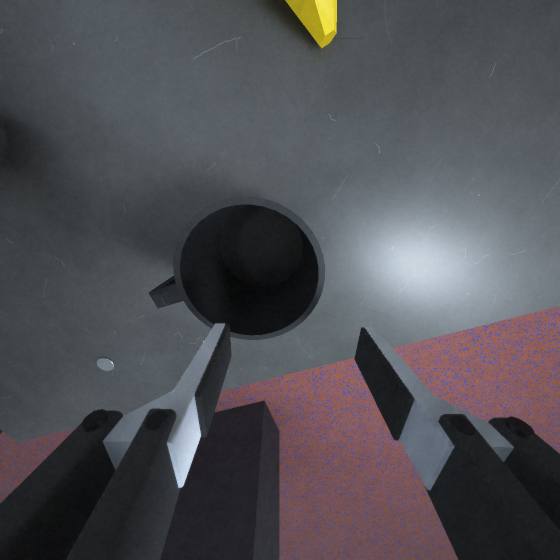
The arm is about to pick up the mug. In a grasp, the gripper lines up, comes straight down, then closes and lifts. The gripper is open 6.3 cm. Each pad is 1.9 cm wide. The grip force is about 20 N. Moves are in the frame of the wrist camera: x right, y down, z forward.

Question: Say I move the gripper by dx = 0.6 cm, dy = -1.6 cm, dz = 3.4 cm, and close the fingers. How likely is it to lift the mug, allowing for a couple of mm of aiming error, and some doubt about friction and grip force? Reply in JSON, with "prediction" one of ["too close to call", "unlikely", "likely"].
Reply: {"prediction": "likely"}
